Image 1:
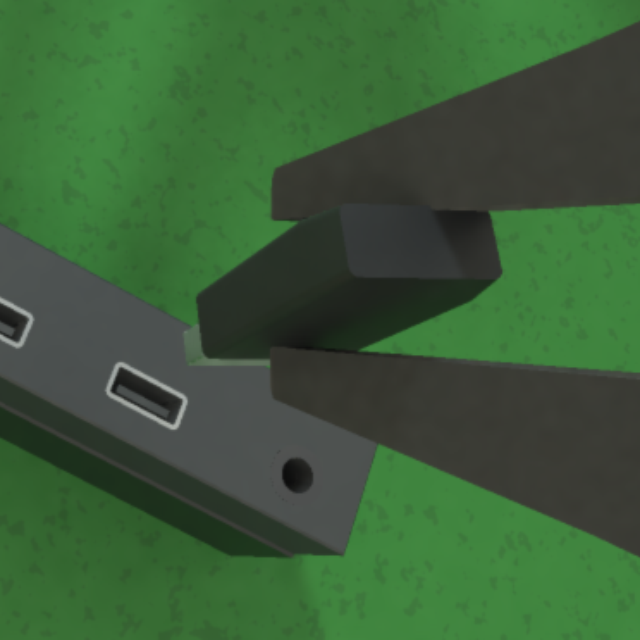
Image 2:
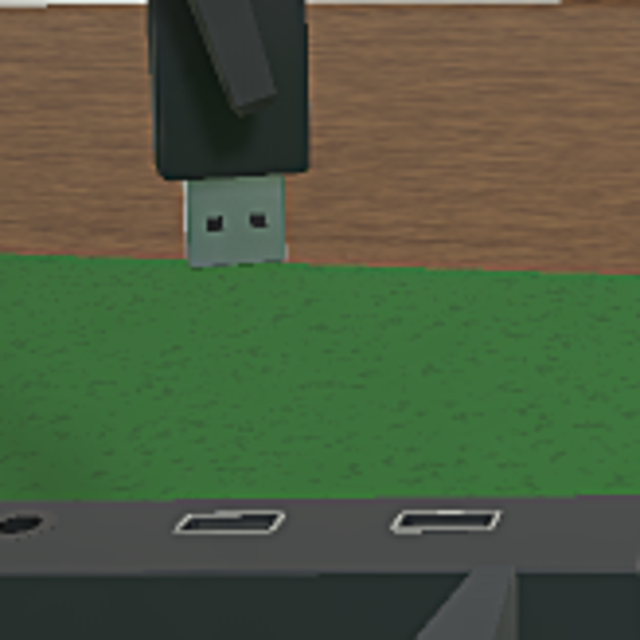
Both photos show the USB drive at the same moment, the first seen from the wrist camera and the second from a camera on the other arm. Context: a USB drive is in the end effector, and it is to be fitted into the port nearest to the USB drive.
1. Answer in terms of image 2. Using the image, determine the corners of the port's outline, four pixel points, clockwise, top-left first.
[191, 516], [280, 515], [269, 530], [178, 531]

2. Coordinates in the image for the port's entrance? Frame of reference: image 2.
[230, 523]

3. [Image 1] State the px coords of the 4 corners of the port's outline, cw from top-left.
[119, 365], [183, 399], [174, 426], [109, 391]

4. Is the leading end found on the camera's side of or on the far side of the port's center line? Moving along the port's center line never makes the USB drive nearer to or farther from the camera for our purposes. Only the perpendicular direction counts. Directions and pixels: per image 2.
camera's side

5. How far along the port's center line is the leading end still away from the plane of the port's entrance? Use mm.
35.7 mm

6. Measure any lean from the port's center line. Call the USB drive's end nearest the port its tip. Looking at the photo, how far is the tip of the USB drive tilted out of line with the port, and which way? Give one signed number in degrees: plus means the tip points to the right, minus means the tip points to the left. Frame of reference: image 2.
-5°

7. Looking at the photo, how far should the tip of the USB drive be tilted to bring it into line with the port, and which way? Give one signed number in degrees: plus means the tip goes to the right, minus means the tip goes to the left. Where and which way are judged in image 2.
5°

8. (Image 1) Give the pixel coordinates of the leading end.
[227, 349]

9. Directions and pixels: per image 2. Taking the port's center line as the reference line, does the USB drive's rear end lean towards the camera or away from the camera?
towards

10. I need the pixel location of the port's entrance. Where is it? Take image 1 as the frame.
[146, 395]

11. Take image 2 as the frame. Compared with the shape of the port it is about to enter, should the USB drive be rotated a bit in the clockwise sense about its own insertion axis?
Yes

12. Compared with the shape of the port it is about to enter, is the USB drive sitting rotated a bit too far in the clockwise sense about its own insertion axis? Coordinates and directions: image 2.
No

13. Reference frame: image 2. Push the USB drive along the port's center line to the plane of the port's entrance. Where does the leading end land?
[269, 521]

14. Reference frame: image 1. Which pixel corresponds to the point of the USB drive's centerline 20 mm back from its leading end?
[299, 309]

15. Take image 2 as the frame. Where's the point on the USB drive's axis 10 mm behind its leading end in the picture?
[233, 184]

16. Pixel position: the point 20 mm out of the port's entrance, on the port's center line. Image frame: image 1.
[205, 380]

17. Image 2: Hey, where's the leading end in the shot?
[236, 260]

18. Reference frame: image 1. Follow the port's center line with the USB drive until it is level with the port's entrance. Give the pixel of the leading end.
[118, 383]

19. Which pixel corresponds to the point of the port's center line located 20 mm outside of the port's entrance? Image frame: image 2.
[210, 379]

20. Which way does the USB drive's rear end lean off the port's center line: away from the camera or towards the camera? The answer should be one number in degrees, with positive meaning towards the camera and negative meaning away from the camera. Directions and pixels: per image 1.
3

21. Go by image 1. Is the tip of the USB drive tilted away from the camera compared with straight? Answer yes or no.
yes
